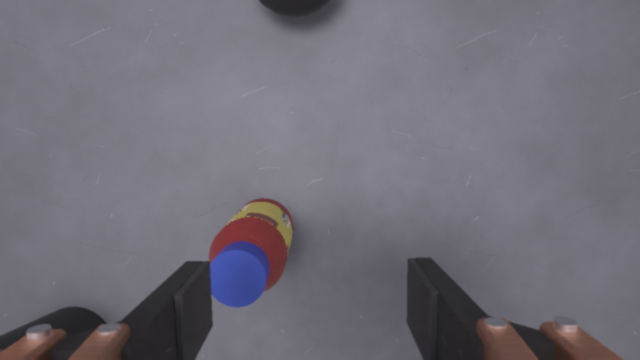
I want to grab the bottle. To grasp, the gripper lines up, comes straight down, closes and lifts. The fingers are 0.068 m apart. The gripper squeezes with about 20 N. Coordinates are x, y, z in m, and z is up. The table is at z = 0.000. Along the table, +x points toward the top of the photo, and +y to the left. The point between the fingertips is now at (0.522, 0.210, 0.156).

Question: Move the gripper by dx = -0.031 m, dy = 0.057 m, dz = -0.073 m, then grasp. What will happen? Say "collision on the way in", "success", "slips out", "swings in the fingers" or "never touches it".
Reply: collision on the way in

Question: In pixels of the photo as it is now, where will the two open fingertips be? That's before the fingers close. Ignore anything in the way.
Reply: (137, 296) and (267, 294)

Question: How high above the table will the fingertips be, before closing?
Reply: 0.083 m

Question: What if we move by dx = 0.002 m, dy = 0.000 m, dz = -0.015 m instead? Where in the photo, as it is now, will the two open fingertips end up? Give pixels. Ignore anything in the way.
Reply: (221, 274) and (399, 272)
